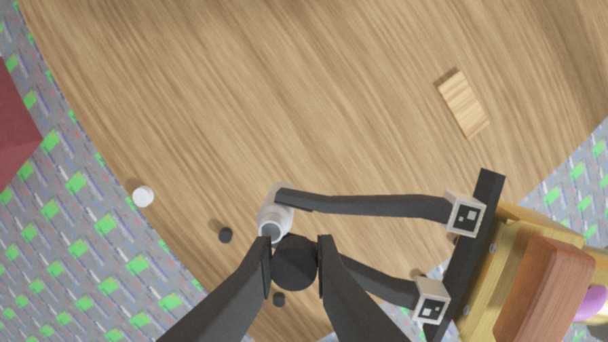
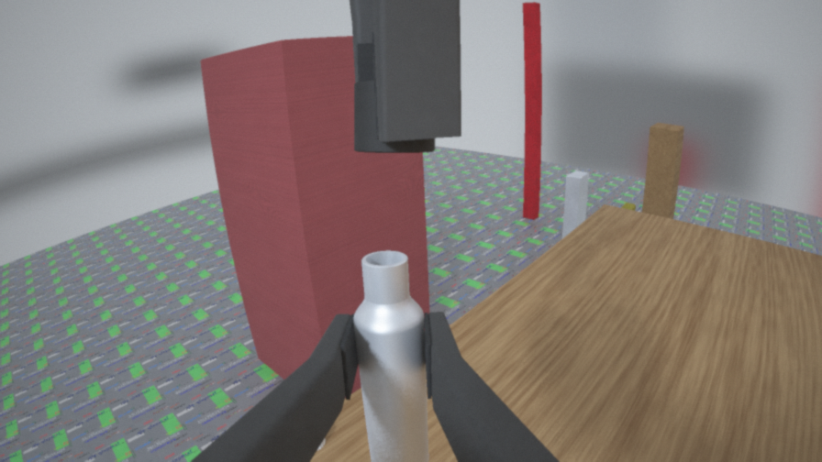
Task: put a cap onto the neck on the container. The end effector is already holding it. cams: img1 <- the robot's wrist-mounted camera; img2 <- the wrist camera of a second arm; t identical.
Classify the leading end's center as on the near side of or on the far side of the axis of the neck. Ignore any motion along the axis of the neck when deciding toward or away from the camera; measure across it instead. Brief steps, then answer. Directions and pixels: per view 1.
View 1: leading end at (296, 255), neck at (270, 232)
View 2: leading end at (394, 150), neck at (384, 258)
Let g be the gap along the axis, d the offset away from view 1's camera, and s the offset to the right in view 1
s ≈ 12.2 mm
In view 1 it looks 5.3 mm out along the axis: 0.37 g + 0.92 d - 0.1 s = 5.3
In view 2 it looks 21.1 mm out along the axis: 0.94 g + 0.02 d - 0.35 s = 21.1
Solving: g = 27.1 mm, d = -3.8 mm
Answer: near side
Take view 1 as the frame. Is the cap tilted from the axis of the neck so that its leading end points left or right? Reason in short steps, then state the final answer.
Leading end at (296, 255)
10 mm back along its center line: (293, 266)
If it were straight, that would be at (295, 268)
The difference has a component of 2.1 px left
At about 2.95 px/mm, that's 2.1 / 2.95 = 0.7 mm
Its rear end leans asin(0.7 / 10) = 4° that way, so its leading end points right
Answer: right
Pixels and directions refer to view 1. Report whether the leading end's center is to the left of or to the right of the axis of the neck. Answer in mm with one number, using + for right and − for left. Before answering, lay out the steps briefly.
Leading end at (296, 255), neck at (270, 232)
Gap along the axis ≈ 27.1 mm
Pushed straight on, it lands at (299, 230)
Its miss has a component of 27.6 px right
Scale that way ≈ 2.25 px/mm
Offset = 27.6 / 2.25 = 12.3 mm
Answer: 12.3
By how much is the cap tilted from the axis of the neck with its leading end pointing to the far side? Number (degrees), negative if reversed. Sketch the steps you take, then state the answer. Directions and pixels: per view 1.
Leading end at (296, 255)
10 mm back along its center line: (293, 266)
If it were straight, that would be at (295, 268)
The difference has a component of 1.4 px to the near side
At about 2.6 px/mm, that's 1.4 / 2.6 = 0.5 mm
Its rear end leans asin(0.5 / 10) = 3° that way, so its leading end points to the far side
Answer: 3
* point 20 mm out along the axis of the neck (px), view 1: (264, 250)
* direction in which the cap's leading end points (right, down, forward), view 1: [0.07, -0.11, 0.99]
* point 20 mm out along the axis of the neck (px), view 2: (379, 176)
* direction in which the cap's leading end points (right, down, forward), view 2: [-0.01, 0.97, 0.23]
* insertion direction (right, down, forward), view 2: [0.04, 0.95, 0.29]
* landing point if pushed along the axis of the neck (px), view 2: (401, 277)
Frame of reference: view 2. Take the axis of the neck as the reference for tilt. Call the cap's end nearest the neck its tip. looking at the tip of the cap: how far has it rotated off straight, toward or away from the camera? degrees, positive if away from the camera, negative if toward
-4°
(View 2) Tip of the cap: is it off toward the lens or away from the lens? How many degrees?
Toward the lens, 4°
